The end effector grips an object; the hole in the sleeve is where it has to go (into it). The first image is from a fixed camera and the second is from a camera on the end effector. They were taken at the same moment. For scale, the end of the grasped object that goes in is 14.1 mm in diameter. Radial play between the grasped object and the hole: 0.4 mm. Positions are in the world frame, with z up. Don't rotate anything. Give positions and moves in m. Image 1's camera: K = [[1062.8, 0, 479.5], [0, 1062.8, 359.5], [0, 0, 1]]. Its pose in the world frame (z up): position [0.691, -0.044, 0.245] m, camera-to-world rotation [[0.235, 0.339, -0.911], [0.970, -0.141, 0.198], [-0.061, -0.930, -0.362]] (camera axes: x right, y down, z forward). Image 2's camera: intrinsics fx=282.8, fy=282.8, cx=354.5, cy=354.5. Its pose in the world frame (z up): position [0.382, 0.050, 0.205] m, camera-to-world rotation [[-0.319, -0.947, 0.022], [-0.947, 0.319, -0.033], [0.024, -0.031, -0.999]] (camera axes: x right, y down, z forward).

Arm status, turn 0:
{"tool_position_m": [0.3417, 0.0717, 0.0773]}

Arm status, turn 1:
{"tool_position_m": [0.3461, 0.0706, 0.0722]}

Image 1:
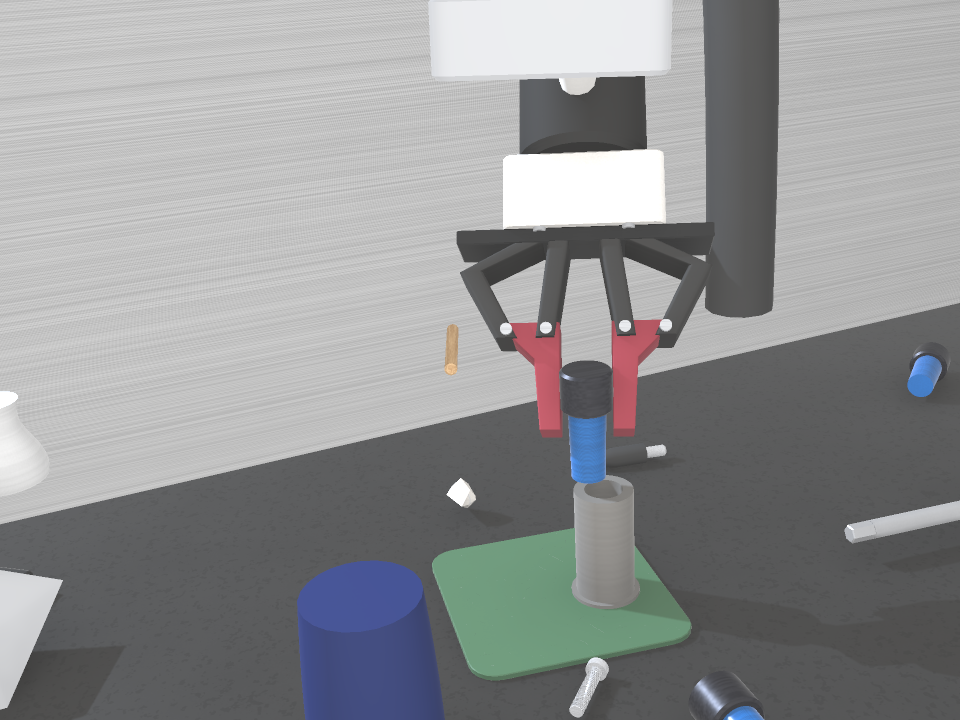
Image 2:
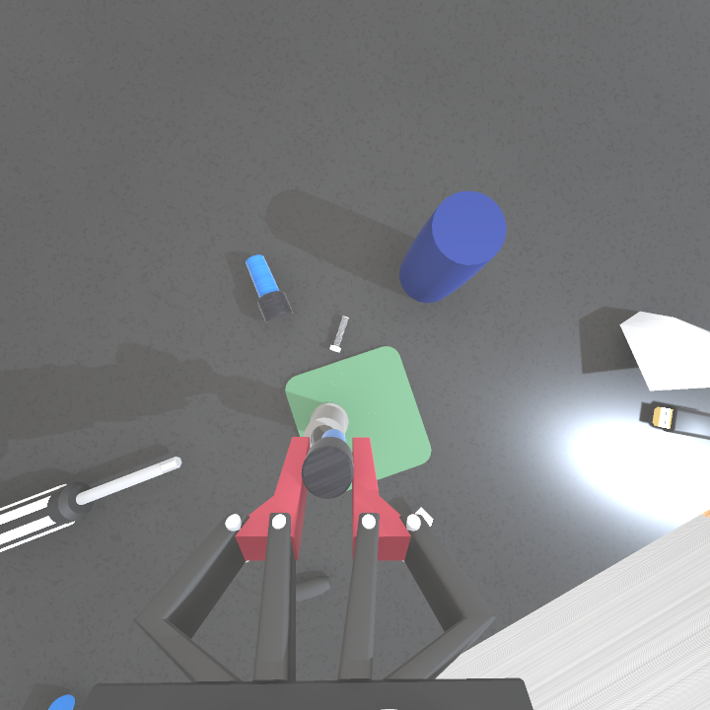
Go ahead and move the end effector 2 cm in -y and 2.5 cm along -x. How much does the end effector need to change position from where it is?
[-0.0250, -0.0200, 0.0000]
